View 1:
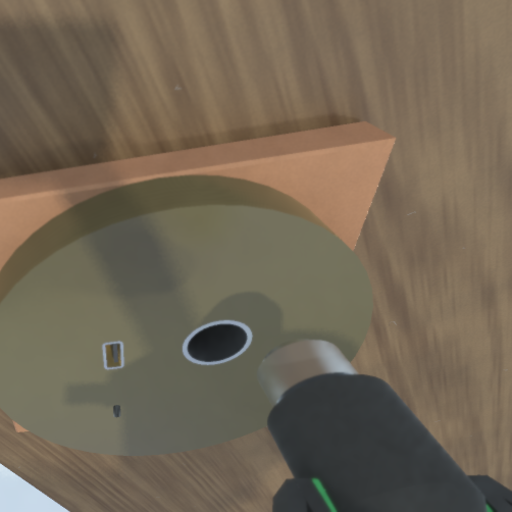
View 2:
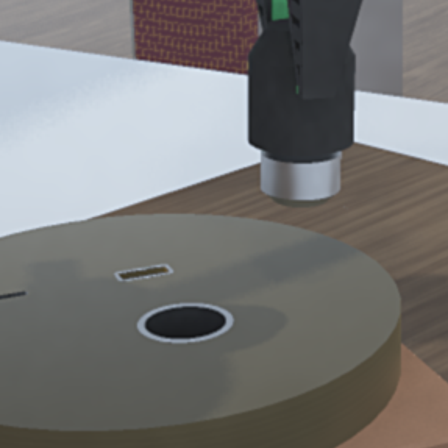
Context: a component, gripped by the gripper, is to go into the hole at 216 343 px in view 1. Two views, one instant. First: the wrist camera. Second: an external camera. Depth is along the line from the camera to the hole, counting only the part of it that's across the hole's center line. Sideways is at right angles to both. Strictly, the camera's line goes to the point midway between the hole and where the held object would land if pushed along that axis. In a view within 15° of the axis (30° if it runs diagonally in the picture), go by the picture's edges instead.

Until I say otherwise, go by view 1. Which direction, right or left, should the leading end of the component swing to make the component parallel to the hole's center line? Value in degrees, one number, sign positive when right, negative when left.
+0.9
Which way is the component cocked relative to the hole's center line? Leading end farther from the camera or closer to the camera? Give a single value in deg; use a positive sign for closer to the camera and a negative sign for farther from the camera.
-1.8
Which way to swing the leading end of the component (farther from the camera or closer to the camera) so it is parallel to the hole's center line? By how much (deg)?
Closer, 1.8°
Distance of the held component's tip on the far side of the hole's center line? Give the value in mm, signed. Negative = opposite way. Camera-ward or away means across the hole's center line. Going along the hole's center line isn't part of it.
-23.6
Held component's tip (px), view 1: (291, 357)
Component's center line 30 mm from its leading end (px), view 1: (384, 494)
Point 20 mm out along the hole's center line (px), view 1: (243, 398)
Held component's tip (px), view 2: (300, 198)
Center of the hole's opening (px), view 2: (185, 322)
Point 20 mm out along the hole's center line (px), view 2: (181, 241)
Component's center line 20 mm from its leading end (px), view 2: (301, 115)
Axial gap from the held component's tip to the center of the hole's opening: 27.4 mm
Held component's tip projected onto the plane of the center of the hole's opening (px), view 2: (303, 308)
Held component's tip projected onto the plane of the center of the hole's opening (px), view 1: (241, 279)
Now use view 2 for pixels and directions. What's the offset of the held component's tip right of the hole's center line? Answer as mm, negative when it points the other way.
+27.5
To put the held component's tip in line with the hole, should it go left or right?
Left
